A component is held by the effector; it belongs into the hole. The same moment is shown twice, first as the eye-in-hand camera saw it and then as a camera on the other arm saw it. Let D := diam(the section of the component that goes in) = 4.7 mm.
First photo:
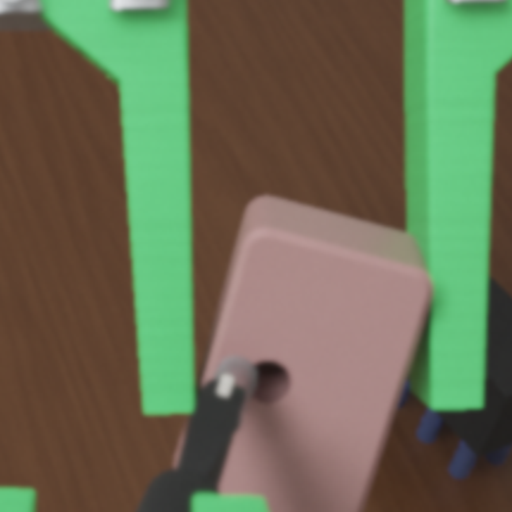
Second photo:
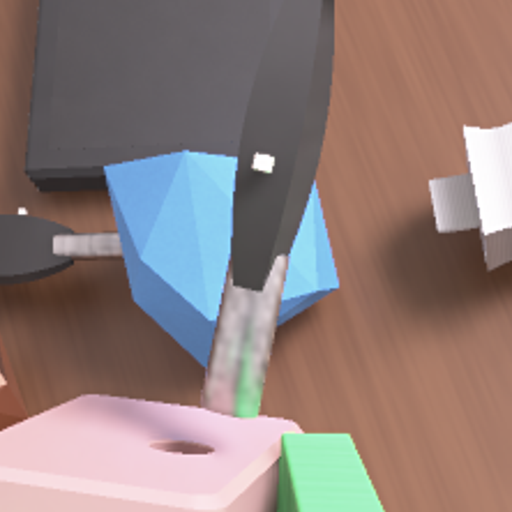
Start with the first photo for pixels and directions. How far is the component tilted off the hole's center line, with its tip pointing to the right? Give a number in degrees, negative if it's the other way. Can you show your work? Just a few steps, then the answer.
Tip at (237, 375)
30 mm back along its center line: (192, 483)
If it were straight, that would be at (228, 483)
The difference has a component of 36.2 px to the left
At about 10.63 px/mm, that's 36.2 / 10.63 = 3.4 mm
Its back end leans asin(3.4 / 30) = 7° that way, so its tip points to the right
=> 7
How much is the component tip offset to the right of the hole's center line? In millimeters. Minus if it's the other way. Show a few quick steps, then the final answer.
Tip at (237, 375), hole at (268, 382)
Gap along the axis ≈ 3.5 mm
Pushed straight in, it lands at (237, 364)
Its miss has a component of 31.0 px to the left
Scale that way ≈ 8.79 px/mm
Offset = 31.0 / 8.79 = 3.5 mm
=> -3.5
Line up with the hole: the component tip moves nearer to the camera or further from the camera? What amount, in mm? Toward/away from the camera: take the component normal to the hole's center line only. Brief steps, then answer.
The first photo: tip at (237, 375), hole at (268, 382)
The second photo: tip at (228, 411), hole at (180, 446)
Let g be the gap along the axis, d the offset away from the first photo's camera, and s the offset to the right in the first photo
s ≈ -3.5 mm
In the first photo it looks -0.8 mm out along the axis: 0.35 g + 0.94 d + 0.03 s = -0.8
In the second photo it looks 3.1 mm out along the axis: 0.98 g + 0.18 d = 3.1
Solving: g = 3.5 mm, d = -2.1 mm
=> 2.1 mm further
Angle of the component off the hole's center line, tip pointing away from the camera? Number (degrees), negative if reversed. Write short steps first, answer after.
Tip at (237, 375)
30 mm back along its center line: (192, 483)
If it were straight, that would be at (228, 483)
The difference has a component of 3.5 px further from the camera
At about 9.79 px/mm, that's 3.5 / 9.79 = 0.4 mm
Its back end leans asin(0.4 / 30) = 1° that way, so its tip points nearer to the camera
=> -1
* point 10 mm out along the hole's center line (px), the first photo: (267, 414)
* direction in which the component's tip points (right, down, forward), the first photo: [0.20, -0.25, 0.95]
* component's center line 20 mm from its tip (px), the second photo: (278, 165)
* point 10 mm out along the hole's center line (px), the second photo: (191, 324)
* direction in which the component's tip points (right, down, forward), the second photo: [-0.20, 0.98, 0.00]
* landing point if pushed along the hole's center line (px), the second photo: (224, 455)
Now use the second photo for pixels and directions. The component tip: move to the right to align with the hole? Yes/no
no
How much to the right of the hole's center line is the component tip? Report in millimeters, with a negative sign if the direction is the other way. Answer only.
3.6
